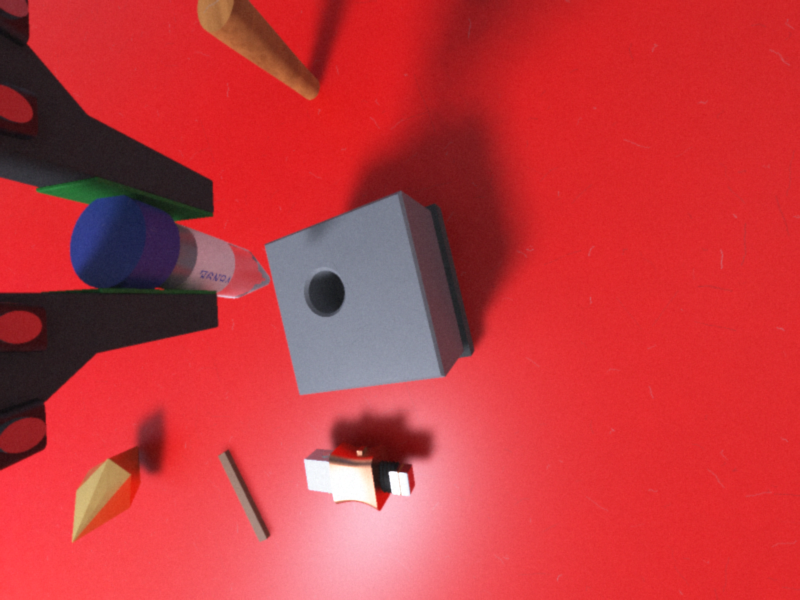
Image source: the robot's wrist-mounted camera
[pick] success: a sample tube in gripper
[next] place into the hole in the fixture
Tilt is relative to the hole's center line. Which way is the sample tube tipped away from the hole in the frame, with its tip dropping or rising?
dropping

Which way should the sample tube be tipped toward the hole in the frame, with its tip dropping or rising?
rising

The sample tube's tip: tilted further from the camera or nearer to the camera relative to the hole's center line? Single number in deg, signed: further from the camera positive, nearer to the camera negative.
10.3

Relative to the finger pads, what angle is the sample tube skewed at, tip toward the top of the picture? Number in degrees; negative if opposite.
-6.2

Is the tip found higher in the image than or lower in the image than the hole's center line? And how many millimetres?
Higher, 6 mm

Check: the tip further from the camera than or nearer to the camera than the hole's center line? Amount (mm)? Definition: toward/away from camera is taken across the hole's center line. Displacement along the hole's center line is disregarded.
Further, 13 mm

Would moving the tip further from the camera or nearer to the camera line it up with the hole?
Nearer
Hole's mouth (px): (324, 292)
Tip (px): (265, 280)
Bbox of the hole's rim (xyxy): [306, 270, 342, 313]
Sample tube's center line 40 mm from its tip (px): (155, 252)
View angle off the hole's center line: 35.9 deg
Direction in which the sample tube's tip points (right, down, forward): [0.20, 0.10, 0.97]
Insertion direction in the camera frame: [0.37, -0.08, 0.93]
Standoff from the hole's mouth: 17 mm
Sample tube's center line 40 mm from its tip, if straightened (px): (134, 283)
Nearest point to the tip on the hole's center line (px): (294, 295)
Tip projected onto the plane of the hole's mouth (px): (297, 279)
